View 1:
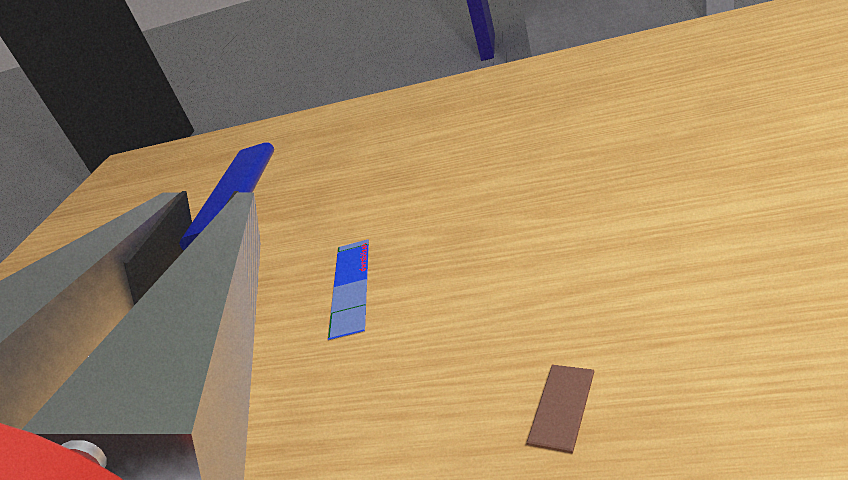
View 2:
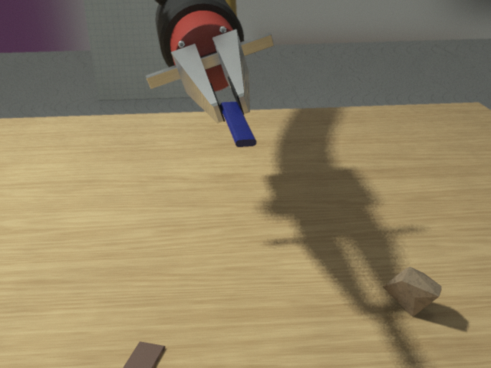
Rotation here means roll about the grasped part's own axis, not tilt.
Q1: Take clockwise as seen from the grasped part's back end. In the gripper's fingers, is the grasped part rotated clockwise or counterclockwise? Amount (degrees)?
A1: 17° counterclockwise

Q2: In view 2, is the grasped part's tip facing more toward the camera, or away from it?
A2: toward

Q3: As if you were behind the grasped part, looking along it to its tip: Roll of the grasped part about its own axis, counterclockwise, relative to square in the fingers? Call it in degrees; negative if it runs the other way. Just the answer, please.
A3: +17

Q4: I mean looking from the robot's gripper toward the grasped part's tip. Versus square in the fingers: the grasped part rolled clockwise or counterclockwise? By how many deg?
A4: 17° counterclockwise
